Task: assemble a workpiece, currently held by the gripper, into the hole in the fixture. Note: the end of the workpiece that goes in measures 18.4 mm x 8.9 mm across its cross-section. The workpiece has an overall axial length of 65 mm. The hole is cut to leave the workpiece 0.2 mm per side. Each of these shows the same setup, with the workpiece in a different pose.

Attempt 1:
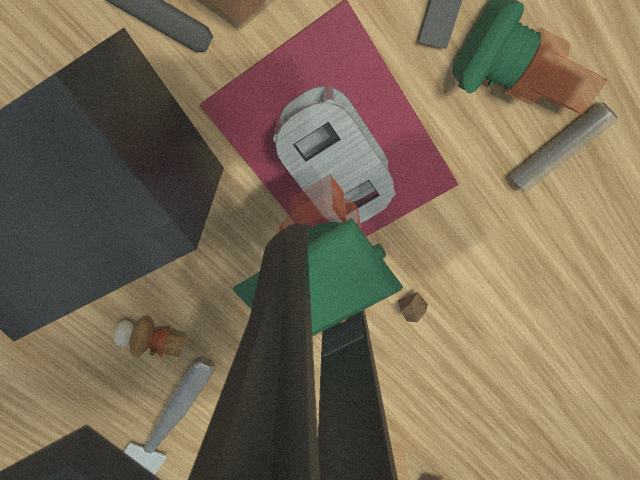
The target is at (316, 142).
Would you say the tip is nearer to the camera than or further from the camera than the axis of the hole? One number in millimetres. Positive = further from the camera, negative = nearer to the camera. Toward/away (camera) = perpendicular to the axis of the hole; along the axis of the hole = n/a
0.0

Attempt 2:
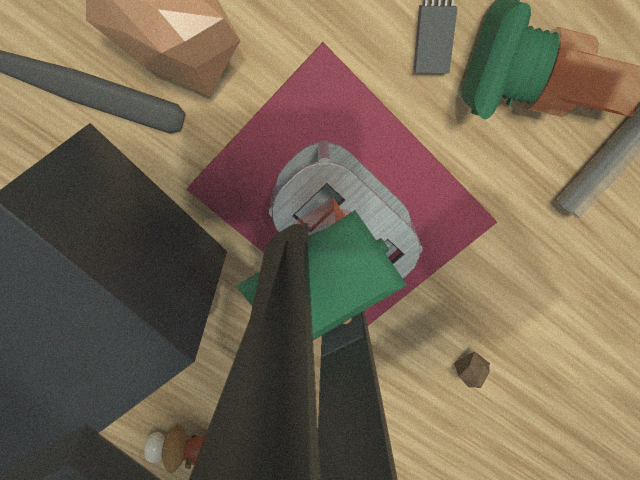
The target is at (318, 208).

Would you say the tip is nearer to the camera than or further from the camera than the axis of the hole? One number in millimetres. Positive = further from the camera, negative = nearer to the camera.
1.7

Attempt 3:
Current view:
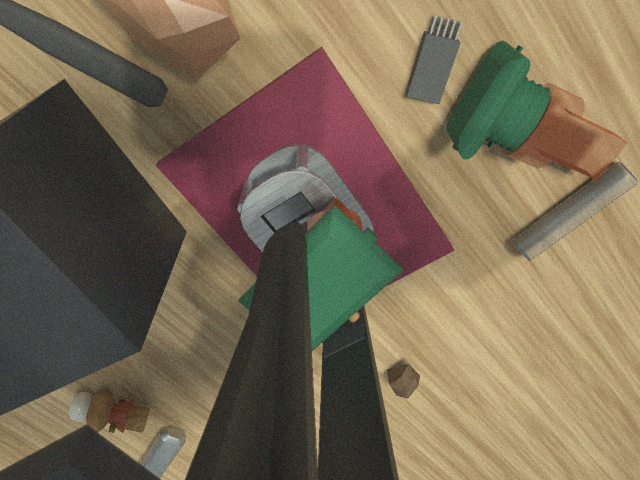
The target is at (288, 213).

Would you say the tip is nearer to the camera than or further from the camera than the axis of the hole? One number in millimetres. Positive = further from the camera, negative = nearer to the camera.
0.1

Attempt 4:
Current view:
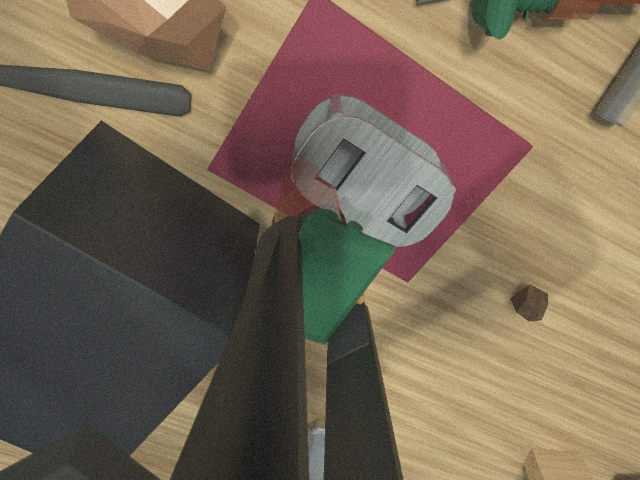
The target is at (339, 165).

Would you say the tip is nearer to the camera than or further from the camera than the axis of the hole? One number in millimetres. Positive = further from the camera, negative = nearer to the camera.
2.2

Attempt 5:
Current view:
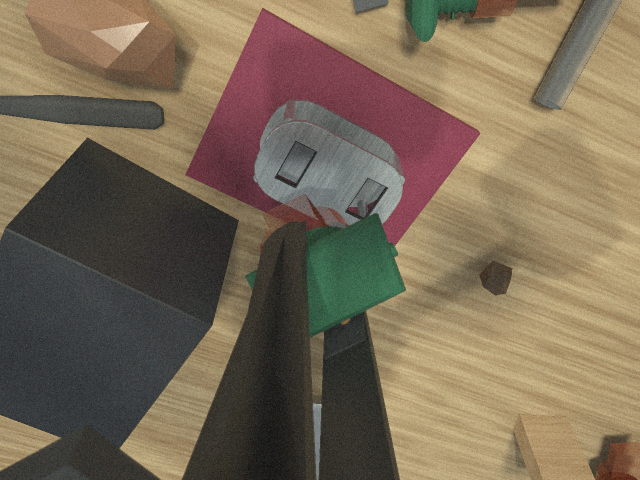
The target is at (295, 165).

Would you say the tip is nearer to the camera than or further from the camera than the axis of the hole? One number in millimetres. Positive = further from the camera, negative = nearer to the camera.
6.1

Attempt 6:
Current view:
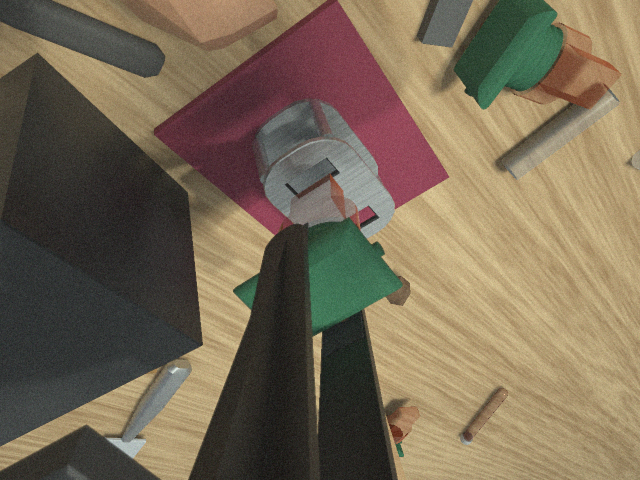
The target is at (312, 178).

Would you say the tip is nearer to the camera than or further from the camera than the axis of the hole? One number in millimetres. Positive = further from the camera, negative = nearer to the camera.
0.1
